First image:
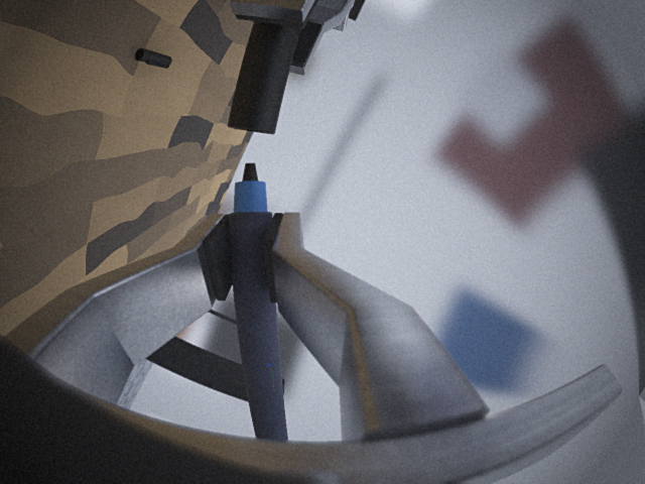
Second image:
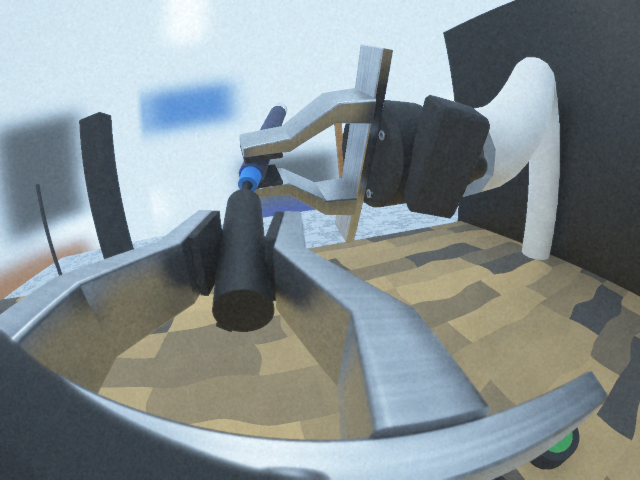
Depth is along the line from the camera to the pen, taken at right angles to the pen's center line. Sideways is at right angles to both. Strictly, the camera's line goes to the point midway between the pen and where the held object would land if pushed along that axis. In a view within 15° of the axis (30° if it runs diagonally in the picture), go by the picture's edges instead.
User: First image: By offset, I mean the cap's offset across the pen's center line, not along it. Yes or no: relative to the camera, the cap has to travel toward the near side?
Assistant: No
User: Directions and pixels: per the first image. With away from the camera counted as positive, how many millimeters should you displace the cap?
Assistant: 1.8 mm
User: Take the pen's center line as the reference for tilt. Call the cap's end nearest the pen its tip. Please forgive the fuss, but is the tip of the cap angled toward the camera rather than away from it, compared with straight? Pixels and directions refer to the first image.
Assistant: No
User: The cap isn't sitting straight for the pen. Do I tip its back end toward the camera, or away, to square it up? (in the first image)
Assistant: Away
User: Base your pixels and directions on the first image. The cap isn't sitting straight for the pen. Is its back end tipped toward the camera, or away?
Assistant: Toward
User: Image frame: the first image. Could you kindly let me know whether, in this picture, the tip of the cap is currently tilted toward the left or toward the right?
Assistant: The tip is tilted toward the left.
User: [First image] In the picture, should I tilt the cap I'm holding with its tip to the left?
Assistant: No
